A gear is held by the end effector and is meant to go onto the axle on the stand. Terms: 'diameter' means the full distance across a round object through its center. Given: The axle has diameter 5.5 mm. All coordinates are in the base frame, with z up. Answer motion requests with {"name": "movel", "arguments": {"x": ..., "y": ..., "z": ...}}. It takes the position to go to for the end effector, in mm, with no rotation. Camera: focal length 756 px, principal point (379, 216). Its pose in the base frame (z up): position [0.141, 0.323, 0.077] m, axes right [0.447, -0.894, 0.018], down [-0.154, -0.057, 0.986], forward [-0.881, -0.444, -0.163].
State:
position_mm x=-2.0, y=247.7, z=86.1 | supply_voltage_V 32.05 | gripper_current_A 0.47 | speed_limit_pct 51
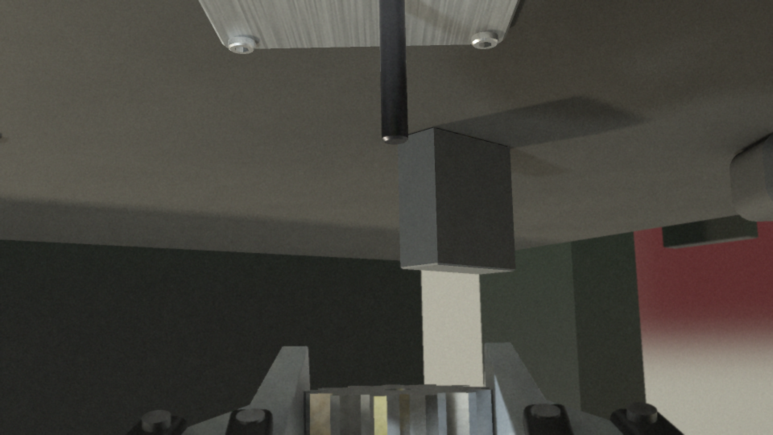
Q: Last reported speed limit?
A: 51%

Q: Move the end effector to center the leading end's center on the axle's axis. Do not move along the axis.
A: {"name": "movel", "arguments": {"x": -1.8, "y": 247.2, "z": 86.1}}

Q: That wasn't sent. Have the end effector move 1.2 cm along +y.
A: {"name": "movel", "arguments": {"x": -2.0, "y": 259.7, "z": 86.1}}
